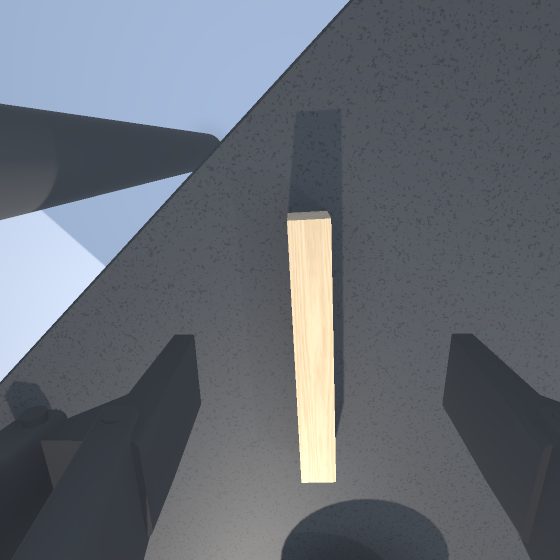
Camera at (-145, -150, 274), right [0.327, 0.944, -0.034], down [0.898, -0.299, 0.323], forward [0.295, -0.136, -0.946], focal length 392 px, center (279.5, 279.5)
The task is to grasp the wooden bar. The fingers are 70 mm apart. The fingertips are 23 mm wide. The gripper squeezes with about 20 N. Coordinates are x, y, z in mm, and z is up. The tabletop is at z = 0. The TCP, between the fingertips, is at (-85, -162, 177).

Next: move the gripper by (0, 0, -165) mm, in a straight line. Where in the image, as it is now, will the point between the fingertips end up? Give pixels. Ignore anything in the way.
(305, 239)

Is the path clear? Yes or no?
Yes

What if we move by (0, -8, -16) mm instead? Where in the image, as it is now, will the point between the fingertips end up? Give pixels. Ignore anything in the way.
(293, 350)

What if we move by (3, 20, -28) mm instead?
(373, 317)

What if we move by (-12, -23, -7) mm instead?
(233, 346)

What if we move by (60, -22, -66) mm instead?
(306, 410)
